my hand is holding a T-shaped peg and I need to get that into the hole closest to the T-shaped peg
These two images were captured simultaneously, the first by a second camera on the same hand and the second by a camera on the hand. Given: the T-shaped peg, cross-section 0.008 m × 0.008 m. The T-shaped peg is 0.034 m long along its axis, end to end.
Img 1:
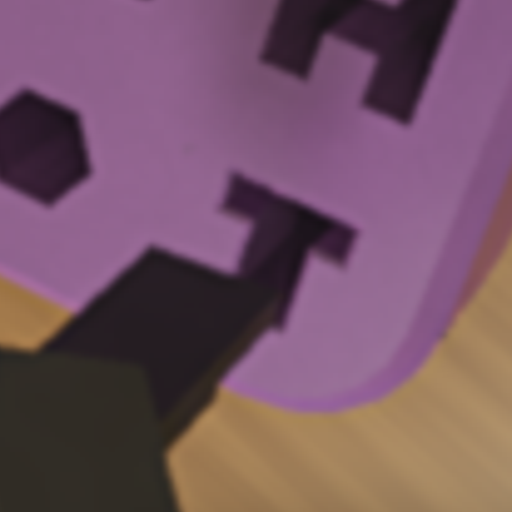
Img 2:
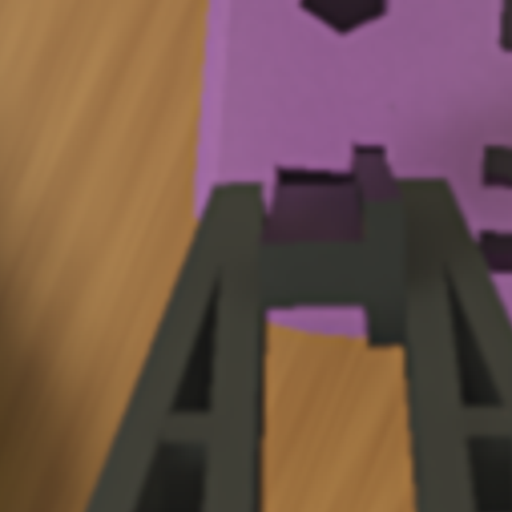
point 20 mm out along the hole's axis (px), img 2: [330, 225]
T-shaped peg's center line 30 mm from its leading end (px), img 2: [332, 265]
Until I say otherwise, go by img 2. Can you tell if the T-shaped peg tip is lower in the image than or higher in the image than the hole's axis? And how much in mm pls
0 mm
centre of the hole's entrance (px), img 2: [330, 196]
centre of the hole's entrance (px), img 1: [272, 259]
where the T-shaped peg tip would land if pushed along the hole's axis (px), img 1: [270, 257]
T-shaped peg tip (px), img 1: [201, 328]
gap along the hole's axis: 11 mm
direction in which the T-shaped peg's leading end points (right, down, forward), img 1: [0.45, -0.30, 0.84]
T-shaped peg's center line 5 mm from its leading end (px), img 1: [168, 362]
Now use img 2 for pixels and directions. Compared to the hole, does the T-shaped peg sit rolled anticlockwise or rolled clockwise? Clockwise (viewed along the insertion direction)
anticlockwise
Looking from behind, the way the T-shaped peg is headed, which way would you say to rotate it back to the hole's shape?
Clockwise.
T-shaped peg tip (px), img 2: [330, 209]
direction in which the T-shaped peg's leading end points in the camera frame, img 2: [0.03, 0.03, 1.00]
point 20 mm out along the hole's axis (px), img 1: [146, 389]
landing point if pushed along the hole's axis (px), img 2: [330, 194]
